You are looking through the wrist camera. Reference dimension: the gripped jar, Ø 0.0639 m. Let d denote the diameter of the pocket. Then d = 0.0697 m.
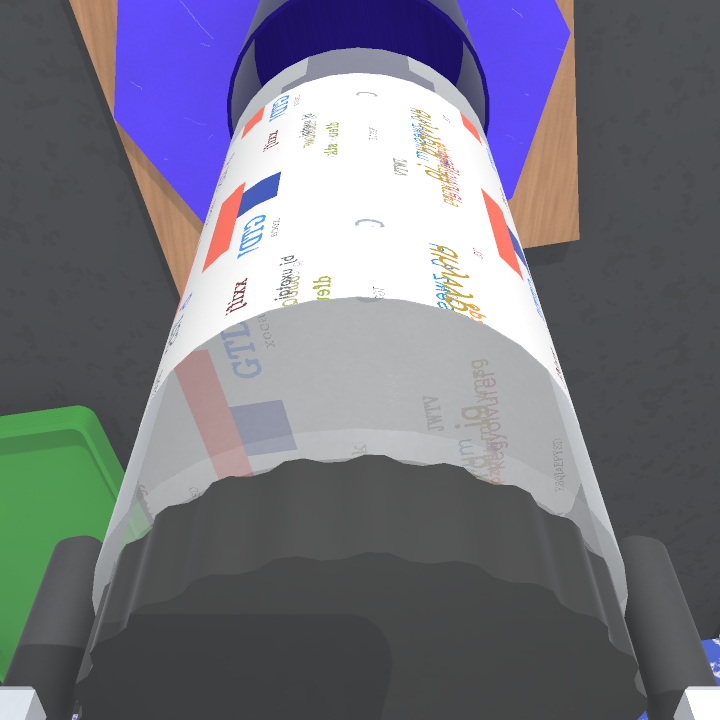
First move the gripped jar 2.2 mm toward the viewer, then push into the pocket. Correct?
Yes. It's already straight, so go ahead.
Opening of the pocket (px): (358, 121)
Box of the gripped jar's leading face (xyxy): [237, 54, 481, 282]
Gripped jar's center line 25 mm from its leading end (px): (359, 227)
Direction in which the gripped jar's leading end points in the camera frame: [0.00, -0.60, 0.80]
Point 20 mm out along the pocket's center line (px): (358, 150)

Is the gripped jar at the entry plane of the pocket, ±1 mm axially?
No
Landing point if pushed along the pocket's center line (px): (359, 129)
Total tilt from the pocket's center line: 0.2 degrees
